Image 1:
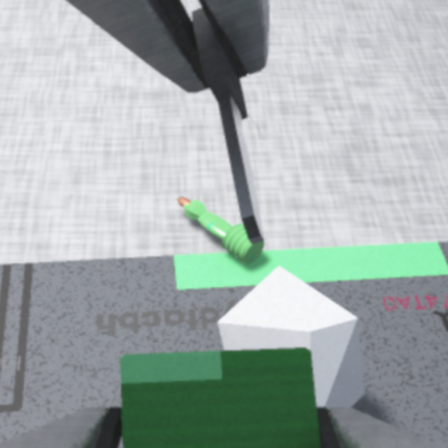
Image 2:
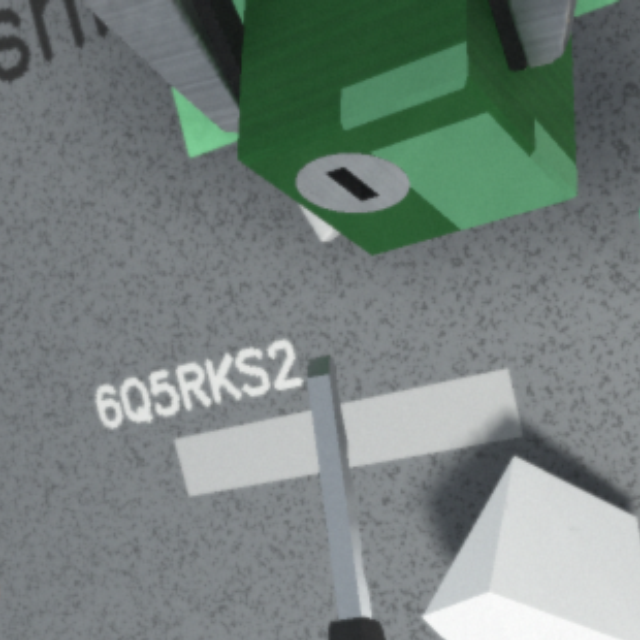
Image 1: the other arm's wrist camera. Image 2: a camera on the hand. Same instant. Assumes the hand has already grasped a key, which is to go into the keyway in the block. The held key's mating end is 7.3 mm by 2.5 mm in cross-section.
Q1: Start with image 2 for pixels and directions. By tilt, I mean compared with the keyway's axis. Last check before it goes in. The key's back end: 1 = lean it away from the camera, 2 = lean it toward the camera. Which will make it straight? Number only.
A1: 2
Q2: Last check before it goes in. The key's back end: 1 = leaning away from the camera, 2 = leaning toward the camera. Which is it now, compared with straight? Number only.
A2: 1
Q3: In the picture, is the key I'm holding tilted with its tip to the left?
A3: Yes
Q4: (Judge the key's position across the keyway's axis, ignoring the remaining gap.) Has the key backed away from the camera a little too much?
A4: Yes
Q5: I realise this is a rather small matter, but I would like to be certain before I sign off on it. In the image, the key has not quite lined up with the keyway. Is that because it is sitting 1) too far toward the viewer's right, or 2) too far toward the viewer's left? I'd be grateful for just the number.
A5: 2
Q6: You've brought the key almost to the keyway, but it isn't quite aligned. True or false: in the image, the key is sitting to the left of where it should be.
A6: True
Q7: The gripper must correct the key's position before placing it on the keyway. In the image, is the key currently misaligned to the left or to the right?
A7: To the left
